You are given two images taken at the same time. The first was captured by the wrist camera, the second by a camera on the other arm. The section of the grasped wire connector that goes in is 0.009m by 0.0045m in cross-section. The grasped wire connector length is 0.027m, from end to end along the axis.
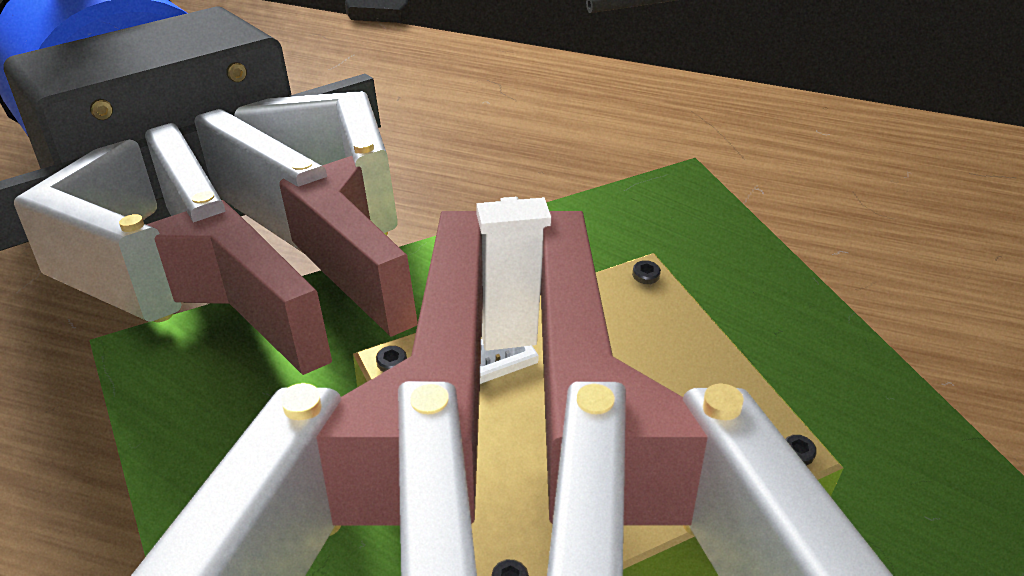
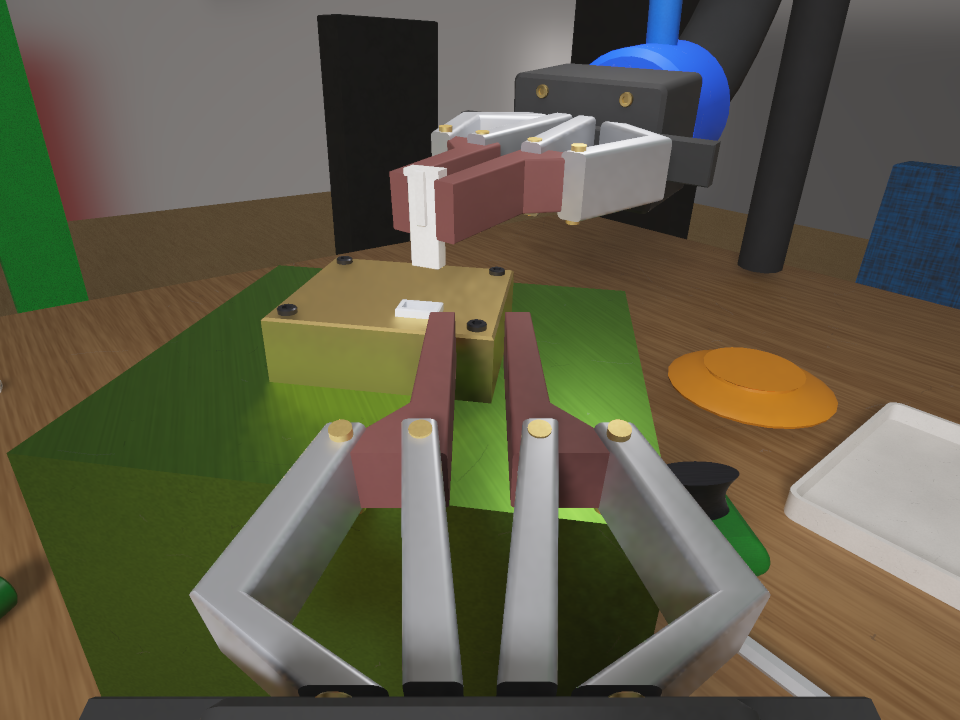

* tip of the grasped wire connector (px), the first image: [508, 339]
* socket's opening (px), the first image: [498, 349]
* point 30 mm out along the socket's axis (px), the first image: [501, 223]
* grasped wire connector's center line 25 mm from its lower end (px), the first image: [513, 223]
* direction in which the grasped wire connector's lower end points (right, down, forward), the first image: [-0.03, 0.74, 0.67]
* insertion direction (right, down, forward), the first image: [-0.03, 0.71, 0.70]
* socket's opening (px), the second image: [419, 305]
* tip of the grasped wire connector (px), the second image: [428, 265]
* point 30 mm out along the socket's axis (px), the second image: [417, 199]
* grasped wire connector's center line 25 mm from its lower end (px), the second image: [425, 177]
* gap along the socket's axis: 9.9 mm
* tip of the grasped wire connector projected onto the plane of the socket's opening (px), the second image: [429, 297]
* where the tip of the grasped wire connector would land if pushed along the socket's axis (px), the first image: [507, 377]
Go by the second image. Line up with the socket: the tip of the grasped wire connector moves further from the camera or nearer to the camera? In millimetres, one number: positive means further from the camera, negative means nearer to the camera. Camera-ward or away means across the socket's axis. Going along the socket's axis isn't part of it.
-6.1
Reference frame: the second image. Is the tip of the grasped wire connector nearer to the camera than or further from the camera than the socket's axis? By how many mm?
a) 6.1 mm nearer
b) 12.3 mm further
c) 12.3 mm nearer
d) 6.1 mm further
d
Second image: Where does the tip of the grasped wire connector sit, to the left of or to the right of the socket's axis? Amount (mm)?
right, 2.8 mm
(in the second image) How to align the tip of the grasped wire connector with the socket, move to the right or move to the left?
left
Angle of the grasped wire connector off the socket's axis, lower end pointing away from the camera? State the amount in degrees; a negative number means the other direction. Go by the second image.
2
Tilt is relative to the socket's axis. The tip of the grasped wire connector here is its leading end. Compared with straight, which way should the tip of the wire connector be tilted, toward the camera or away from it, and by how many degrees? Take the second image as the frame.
Toward the camera, 2°
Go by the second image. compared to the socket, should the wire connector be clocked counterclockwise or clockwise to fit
counterclockwise
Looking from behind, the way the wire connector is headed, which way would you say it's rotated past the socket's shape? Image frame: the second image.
Clockwise.
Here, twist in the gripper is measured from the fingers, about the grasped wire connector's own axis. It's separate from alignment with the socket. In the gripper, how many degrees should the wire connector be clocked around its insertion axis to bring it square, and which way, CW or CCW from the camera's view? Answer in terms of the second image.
10° CW
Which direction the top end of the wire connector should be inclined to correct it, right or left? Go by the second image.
It should be inclined to the right.
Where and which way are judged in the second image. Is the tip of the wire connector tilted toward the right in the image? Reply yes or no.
yes
